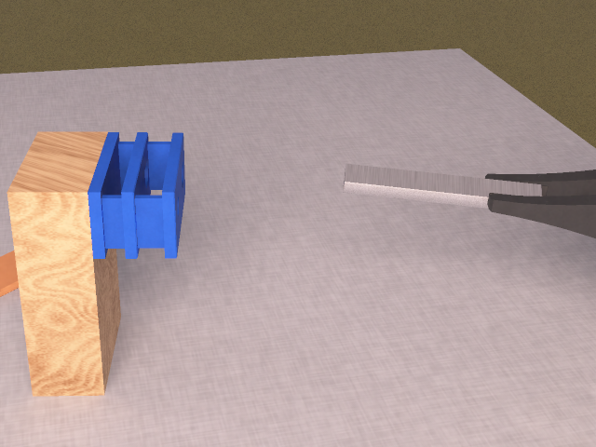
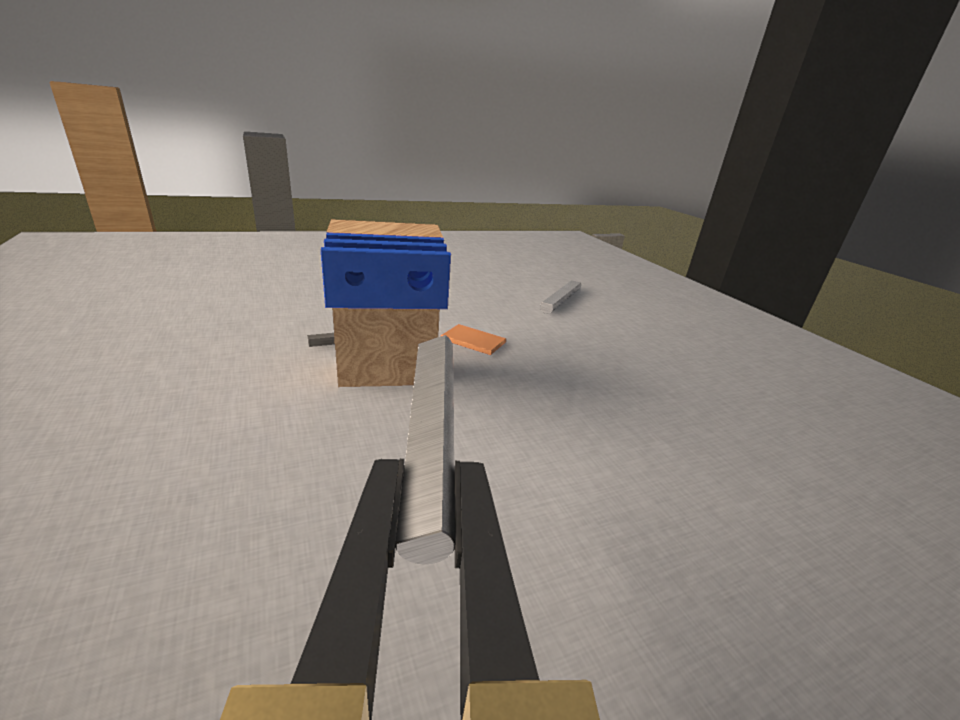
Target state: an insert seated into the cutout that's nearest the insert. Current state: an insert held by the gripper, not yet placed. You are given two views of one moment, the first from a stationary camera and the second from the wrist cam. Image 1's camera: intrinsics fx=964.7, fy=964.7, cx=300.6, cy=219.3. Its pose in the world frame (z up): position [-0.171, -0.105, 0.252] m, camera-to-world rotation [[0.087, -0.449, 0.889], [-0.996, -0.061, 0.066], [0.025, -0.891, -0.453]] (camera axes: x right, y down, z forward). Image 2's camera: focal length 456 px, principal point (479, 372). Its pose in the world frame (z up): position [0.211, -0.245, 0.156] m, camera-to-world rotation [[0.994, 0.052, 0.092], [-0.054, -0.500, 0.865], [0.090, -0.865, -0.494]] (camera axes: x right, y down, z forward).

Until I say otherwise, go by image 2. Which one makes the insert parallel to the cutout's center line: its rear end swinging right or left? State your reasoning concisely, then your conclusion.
Leading end at (435, 347)
50 mm back along its center line: (431, 438)
If it were straight, that would be at (455, 429)
The difference has a component of 26.0 px left
At about 3.65 px/mm, that's 26.0 / 3.65 = 7.1 mm
Its rear end leans asin(7.1 / 50) = 8° that way, so its leading end points right
=> right

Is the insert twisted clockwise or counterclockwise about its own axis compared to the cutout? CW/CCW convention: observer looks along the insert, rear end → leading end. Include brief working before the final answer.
Across its leading end, its midline runs from (419, 352) to (451, 341)
Matched to the cutout, that would run from (418, 346) to (452, 348)
So it's rolled about 25° counterclockwise
=> counterclockwise

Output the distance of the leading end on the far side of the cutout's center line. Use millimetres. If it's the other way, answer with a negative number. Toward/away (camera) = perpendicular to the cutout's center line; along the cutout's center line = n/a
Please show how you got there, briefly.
Image 2: leading end at (435, 347), cutout at (420, 278)
Image 1: leading end at (344, 177), cutout at (182, 172)
Let g be the gap along the axis, d the offset away from image 2's camera, and s the offset to the right in image 2
s ≈ -0.5 mm
In image 2 it looks 25.1 mm out along the axis: 0.33 g + 0.94 d = 25.1
In image 1 it looks 69.4 mm out along the axis: 1.0 g + 0.04 d + 0.05 s = 69.4
Solving: g = 69.3 mm, d = 2.4 mm
=> 2.4
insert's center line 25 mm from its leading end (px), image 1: (401, 184)
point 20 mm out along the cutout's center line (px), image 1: (229, 172)
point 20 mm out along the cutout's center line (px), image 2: (424, 293)
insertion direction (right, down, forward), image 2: [-0.19, -0.50, 0.84]
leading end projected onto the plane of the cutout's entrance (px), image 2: (420, 283)
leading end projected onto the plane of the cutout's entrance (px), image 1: (182, 177)

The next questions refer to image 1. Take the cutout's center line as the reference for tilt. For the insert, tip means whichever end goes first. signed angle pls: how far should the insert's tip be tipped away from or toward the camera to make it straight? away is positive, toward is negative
-6°

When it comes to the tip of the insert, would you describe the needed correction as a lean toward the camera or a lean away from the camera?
Toward

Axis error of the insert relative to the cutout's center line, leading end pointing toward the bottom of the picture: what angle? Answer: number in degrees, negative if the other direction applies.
-6

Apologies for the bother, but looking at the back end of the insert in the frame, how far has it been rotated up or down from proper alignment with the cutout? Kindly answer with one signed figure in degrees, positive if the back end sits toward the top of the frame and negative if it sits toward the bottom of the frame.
-6°

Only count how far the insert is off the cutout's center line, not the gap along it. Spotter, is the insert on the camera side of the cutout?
No

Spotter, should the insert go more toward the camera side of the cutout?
Yes
